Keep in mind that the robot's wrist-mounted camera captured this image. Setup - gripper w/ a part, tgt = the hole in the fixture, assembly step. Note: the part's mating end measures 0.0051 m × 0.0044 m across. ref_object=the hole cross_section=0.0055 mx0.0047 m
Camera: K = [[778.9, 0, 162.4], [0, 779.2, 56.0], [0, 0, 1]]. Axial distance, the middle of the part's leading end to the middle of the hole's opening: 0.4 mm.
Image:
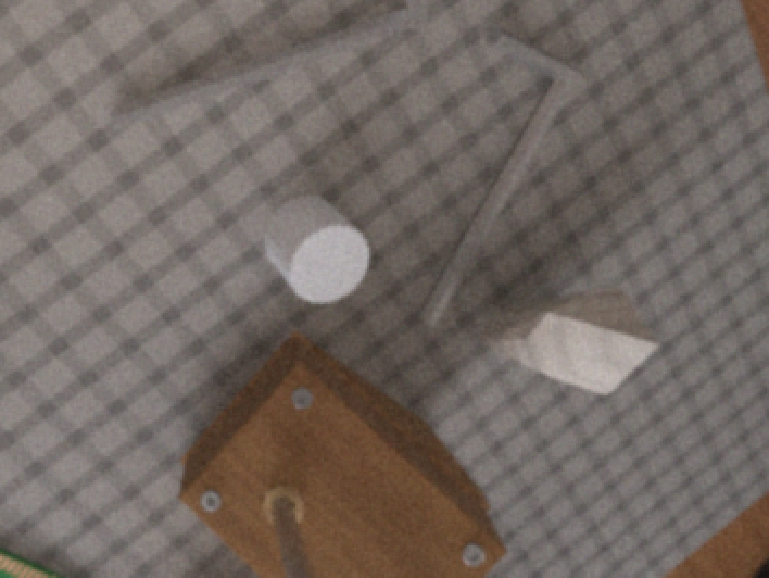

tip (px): (281, 506)
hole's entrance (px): (283, 507)
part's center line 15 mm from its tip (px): (289, 537)
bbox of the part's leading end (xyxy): [270, 495, 291, 518]
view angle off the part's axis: 22°
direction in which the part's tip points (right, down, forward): [0.03, 0.15, 0.99]
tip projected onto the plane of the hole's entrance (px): (281, 505)
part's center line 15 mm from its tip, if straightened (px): (283, 544)
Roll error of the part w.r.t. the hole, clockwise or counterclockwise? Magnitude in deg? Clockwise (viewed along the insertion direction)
2° clockwise
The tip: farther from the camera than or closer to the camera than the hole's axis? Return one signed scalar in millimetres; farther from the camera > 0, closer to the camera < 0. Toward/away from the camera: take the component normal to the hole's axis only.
-0.4
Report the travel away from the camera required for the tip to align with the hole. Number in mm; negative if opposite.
0.4
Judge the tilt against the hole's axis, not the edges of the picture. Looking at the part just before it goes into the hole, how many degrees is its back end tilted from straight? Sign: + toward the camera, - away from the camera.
+5°
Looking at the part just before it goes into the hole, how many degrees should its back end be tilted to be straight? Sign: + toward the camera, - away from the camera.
-5°
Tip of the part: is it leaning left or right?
Left.
